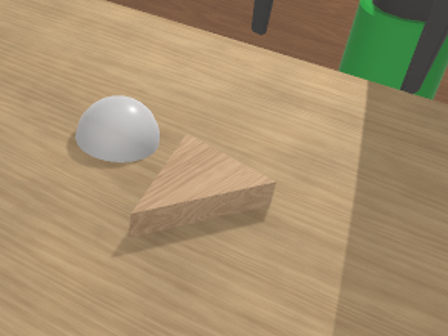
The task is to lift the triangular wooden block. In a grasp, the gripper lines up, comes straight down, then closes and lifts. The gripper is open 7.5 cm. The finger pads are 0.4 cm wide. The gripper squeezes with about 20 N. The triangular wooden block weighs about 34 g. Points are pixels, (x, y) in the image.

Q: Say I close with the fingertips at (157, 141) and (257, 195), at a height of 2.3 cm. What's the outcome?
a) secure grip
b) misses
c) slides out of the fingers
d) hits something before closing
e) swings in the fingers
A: b
